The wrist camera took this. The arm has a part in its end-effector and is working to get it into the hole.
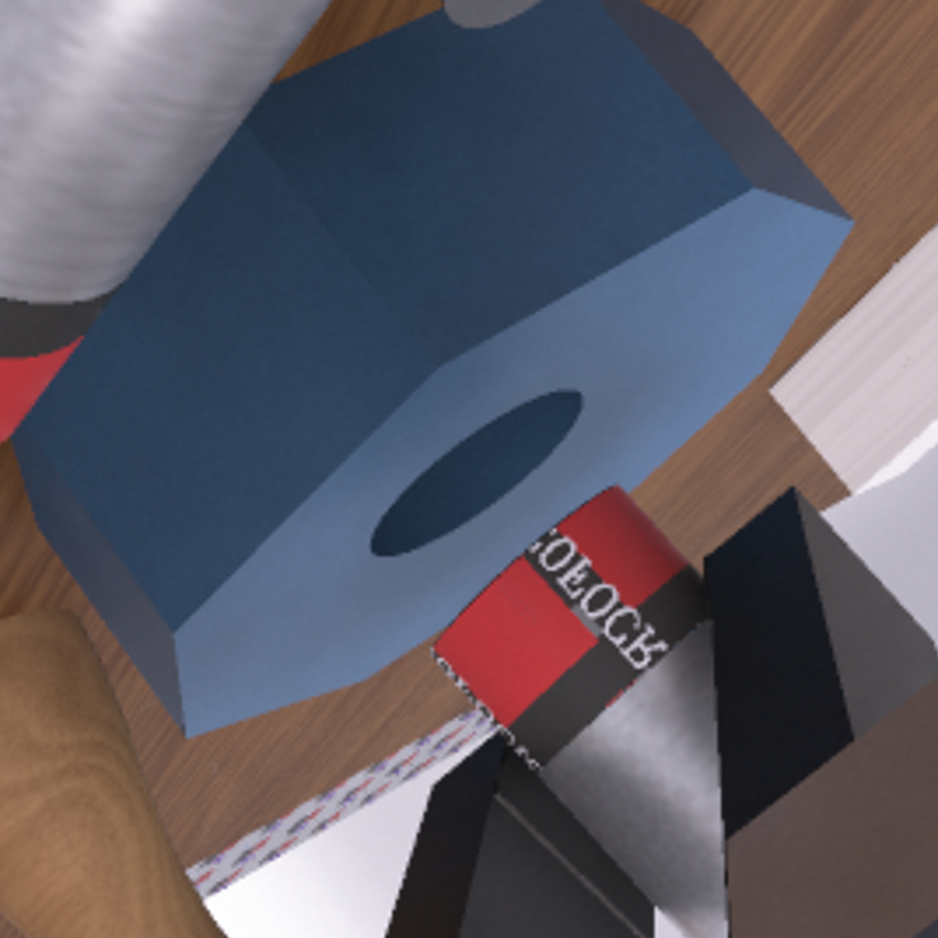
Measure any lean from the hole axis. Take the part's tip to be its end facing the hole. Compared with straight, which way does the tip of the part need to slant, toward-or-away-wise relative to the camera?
Away from the camera
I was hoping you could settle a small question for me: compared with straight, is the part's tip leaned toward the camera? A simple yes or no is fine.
Yes
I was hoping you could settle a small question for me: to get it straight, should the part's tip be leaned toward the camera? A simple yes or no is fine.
No
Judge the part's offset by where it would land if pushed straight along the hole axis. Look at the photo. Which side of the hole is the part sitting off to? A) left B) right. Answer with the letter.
A
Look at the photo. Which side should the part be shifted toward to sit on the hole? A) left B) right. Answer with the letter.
B
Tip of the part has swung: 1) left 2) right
1
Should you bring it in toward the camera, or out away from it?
Out away from it
